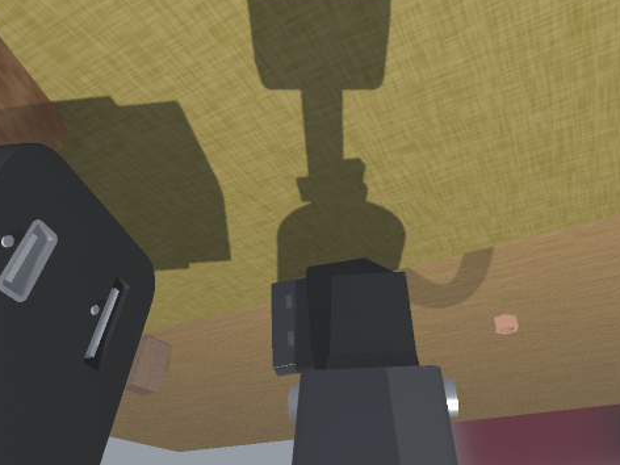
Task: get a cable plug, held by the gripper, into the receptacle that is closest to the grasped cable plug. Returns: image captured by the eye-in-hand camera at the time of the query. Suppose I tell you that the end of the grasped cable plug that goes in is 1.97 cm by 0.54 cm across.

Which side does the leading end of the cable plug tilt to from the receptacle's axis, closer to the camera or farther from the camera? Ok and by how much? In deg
closer, 5°
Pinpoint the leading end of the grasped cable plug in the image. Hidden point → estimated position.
[273, 327]
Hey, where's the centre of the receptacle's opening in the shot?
[108, 320]
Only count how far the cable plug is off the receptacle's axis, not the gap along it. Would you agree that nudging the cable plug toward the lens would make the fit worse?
No
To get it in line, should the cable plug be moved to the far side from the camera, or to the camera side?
To the camera side, 2 mm.
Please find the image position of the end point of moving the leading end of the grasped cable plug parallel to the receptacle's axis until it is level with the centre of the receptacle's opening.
[112, 335]
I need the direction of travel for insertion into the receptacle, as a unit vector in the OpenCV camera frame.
[-0.99, 0.08, 0.08]
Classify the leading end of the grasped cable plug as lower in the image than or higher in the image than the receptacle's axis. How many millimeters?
lower, 3 mm
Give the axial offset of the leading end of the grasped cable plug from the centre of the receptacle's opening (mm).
38 mm
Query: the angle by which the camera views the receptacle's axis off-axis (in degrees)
56°
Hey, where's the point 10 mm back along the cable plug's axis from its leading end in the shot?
[318, 320]
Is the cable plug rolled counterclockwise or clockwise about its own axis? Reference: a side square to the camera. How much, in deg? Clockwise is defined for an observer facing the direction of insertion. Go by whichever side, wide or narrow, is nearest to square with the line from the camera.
clockwise, 26°
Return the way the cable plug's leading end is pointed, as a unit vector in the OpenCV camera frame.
[-0.99, 0.15, -0.03]
